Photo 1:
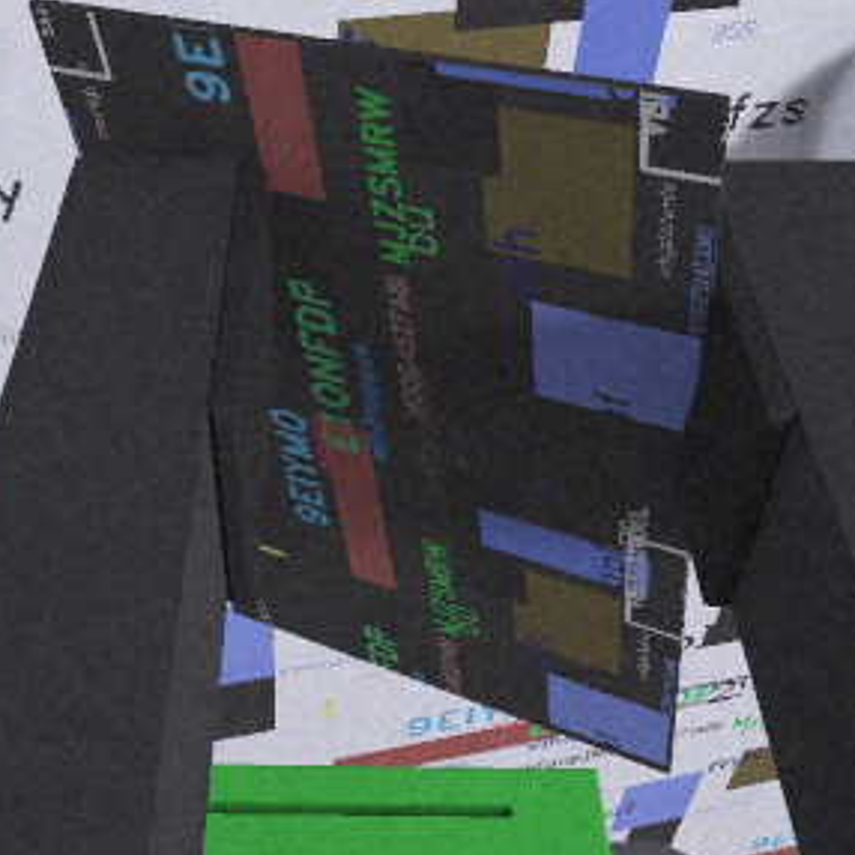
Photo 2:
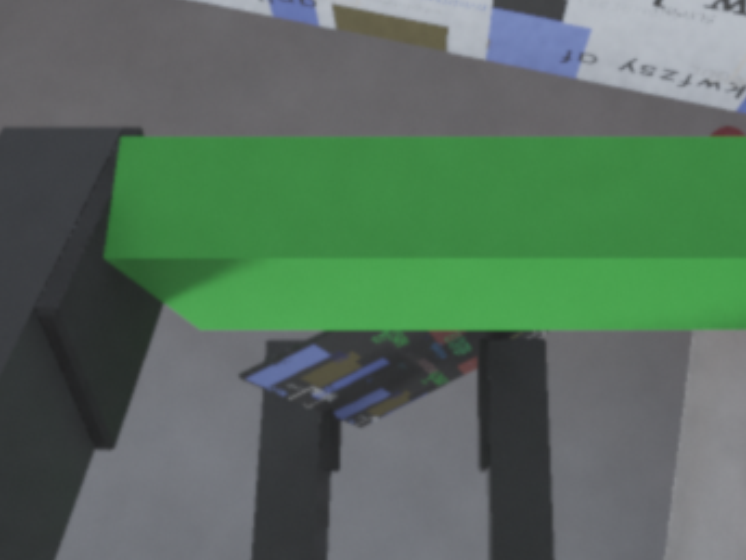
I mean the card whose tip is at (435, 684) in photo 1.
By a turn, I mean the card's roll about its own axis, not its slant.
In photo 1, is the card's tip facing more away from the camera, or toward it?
away

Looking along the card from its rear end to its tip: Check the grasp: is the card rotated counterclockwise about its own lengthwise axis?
no

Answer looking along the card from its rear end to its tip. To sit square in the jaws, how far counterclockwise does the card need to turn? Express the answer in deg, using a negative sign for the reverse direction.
+25

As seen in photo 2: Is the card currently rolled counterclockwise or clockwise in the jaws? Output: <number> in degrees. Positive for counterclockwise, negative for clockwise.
+25

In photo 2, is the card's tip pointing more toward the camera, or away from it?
toward

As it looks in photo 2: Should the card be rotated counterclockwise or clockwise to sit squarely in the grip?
clockwise
